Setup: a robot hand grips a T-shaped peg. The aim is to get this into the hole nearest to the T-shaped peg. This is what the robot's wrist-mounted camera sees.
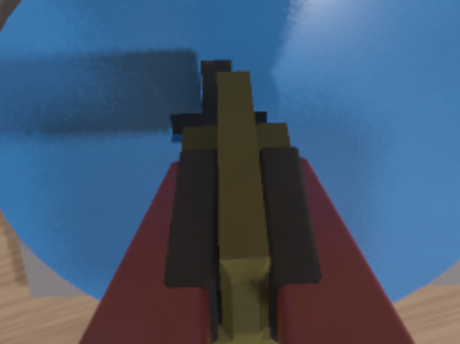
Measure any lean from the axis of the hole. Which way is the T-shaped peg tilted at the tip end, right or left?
Left
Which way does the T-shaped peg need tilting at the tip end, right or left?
Right
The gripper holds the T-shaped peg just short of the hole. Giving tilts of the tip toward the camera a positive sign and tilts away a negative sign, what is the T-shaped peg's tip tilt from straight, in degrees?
+3.5°
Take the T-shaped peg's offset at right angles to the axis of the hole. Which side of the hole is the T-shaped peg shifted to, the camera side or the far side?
The camera side, 3 mm.
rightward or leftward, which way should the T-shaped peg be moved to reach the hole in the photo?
leftward
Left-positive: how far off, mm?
-3 mm
